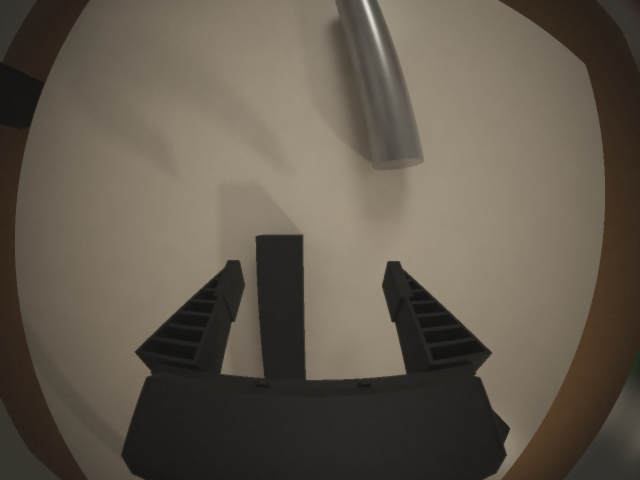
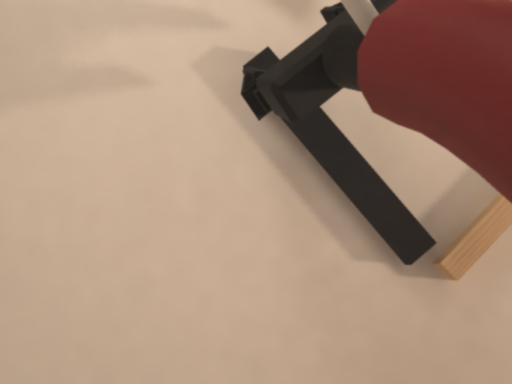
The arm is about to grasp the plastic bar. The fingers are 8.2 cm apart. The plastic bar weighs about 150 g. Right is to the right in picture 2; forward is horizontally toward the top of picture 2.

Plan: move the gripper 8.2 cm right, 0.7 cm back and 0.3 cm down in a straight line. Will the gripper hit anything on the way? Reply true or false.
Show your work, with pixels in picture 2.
Path of the gripper's tip: (289, 47) to (380, 57)
Height above the table: 4.6 cm to 4.3 cm
Nothing is in the way.
Answer: false
